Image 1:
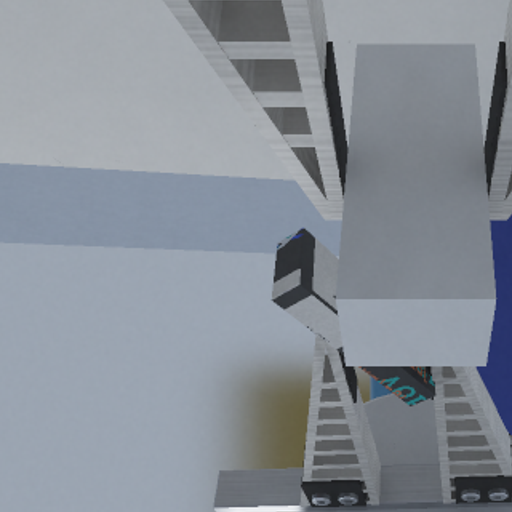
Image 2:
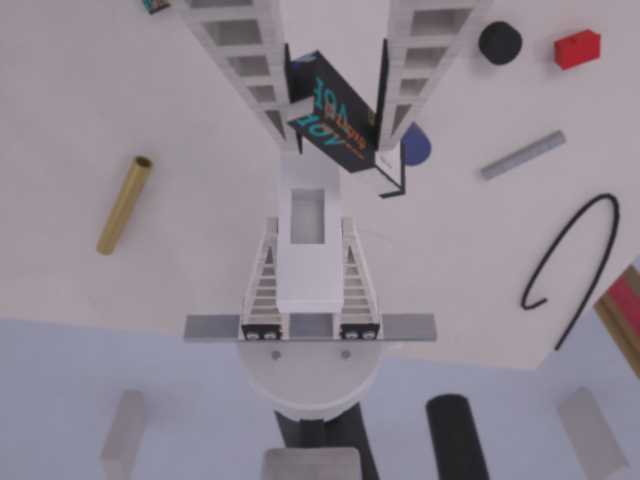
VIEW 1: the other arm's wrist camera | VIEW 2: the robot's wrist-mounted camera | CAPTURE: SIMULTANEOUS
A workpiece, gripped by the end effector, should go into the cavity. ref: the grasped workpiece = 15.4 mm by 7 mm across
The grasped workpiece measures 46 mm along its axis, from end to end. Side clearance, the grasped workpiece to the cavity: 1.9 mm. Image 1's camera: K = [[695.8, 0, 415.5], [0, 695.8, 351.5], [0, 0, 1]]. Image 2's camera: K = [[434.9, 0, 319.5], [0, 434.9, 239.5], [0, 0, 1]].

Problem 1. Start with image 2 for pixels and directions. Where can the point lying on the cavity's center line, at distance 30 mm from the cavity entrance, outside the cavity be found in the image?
(306, 167)

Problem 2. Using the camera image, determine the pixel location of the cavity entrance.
(307, 215)

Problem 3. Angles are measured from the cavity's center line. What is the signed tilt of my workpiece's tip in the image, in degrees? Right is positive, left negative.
33.3°

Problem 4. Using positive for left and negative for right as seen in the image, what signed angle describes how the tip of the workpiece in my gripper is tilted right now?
-33.3°

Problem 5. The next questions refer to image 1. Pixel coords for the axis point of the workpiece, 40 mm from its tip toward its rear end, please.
(407, 362)

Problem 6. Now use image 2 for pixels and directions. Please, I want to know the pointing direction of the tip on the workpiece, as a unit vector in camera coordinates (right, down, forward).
[0.55, 0.27, 0.79]

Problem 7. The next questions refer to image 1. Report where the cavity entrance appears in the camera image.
(420, 228)

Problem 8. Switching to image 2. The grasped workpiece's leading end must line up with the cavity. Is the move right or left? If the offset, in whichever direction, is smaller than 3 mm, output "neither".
left

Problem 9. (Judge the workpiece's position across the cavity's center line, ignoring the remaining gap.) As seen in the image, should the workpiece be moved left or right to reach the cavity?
Left

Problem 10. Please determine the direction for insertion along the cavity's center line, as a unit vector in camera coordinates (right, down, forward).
[-0.02, 0.35, 0.94]

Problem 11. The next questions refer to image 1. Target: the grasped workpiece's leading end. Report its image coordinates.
(287, 262)

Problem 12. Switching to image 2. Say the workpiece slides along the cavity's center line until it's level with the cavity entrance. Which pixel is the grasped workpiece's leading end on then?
(385, 196)

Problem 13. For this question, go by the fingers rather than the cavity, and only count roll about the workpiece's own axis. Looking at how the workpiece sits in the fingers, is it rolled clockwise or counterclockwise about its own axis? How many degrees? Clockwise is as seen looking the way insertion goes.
clockwise, 3.5°

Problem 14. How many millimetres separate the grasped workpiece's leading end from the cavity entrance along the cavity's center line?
15.9 mm

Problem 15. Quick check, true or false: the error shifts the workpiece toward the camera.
False

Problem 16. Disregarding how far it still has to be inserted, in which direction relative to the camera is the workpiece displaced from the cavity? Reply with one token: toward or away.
away

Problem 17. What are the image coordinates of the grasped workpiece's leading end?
(394, 172)

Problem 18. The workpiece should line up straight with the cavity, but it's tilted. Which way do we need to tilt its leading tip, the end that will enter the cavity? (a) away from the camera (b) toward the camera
b

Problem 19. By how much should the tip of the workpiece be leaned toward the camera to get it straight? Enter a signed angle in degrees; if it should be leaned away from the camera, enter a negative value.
8.9°

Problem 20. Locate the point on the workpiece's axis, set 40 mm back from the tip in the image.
(317, 100)

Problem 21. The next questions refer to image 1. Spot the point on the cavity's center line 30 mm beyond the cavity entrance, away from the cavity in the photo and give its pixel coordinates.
(419, 333)

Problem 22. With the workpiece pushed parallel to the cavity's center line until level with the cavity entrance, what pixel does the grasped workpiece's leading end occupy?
(273, 200)

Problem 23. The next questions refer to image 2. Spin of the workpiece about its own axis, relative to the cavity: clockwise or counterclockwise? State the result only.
clockwise

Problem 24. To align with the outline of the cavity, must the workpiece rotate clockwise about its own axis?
no

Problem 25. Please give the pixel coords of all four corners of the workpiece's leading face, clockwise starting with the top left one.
(383, 151), (405, 145), (405, 194), (383, 199)

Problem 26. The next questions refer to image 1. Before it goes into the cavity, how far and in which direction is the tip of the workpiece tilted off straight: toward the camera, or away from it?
7.2° away from the camera

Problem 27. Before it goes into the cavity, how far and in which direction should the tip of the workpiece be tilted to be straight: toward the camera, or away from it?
7.2° toward the camera

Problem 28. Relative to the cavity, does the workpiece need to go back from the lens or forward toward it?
Forward toward the lens, 10.0 mm.

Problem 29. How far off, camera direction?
10.0 mm too far from the camera.
